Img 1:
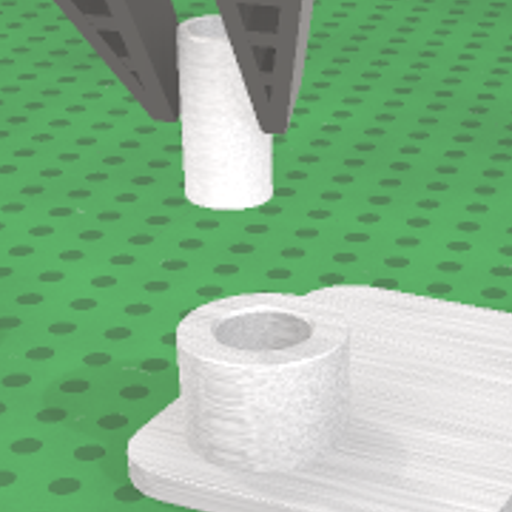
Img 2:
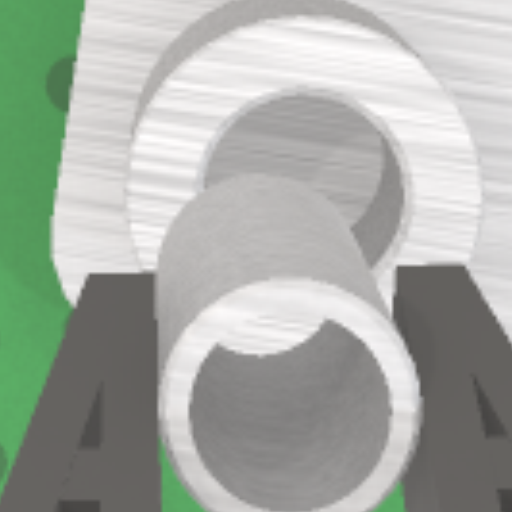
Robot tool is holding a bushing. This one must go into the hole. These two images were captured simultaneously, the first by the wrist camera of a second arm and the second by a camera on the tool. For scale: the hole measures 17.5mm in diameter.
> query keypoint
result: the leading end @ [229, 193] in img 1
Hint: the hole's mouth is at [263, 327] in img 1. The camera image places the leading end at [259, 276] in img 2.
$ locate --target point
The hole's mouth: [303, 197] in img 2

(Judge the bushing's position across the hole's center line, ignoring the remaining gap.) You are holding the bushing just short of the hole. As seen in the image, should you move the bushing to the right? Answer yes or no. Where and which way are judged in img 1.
Yes
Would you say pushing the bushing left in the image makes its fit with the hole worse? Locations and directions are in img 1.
Yes
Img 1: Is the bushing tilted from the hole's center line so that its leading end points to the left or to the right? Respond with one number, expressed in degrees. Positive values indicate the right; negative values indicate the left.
-1.1
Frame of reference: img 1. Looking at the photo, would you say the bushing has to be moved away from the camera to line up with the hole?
No
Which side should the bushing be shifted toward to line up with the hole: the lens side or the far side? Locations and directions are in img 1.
the lens side
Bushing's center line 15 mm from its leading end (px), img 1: [225, 108]
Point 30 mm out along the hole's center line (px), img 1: [254, 168]
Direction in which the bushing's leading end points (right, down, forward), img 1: [-0.04, 0.84, 0.55]
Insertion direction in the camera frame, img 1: [-0.02, 0.84, 0.54]
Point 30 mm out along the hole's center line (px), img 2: [332, 294]
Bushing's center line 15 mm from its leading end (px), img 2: [273, 339]
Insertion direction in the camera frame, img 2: [0.02, -0.01, 1.00]
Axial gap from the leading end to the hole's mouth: 25 mm
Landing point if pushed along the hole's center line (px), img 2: [246, 198]
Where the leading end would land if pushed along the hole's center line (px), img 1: [237, 325]
